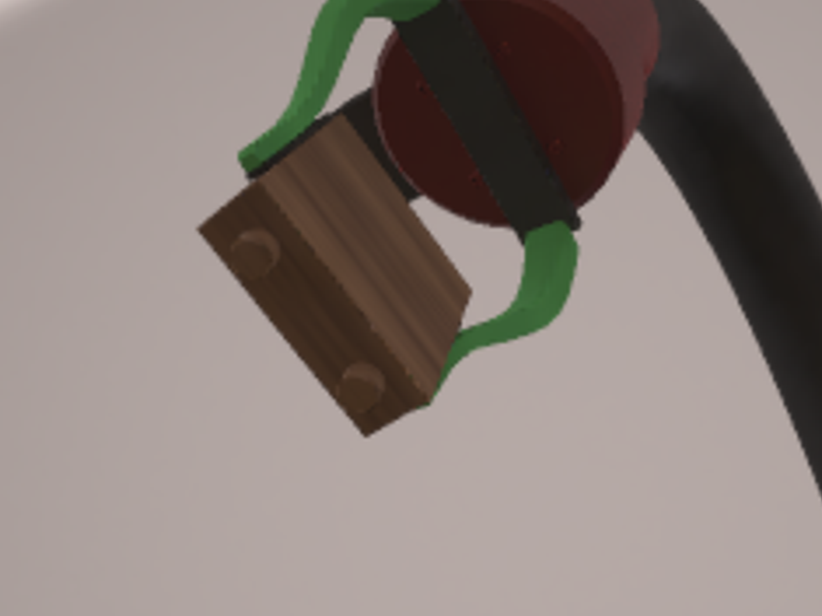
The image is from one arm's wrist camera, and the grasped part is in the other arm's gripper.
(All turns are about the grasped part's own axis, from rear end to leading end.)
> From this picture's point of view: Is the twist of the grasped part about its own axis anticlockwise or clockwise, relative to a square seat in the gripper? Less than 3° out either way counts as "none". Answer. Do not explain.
anticlockwise

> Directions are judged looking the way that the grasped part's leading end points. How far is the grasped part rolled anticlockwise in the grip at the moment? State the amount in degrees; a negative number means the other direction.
-6

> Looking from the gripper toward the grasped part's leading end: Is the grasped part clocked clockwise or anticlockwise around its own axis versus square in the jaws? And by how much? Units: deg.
6° clockwise

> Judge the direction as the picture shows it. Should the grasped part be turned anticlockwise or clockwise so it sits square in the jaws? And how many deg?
6° clockwise
